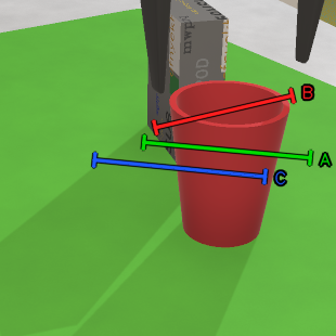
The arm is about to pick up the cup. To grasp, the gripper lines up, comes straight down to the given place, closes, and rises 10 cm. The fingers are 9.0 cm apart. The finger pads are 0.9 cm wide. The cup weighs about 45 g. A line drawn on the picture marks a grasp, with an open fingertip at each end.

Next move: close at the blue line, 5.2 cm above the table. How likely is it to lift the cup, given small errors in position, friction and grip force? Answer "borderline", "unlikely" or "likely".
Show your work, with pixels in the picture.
Open fingertips: (94, 160) and (265, 176)
Way in: clear.
The fingers overlap it by 2.6 cm from their tips.
They only catch its edge, so the first finger pushes it aside.
Answer: unlikely
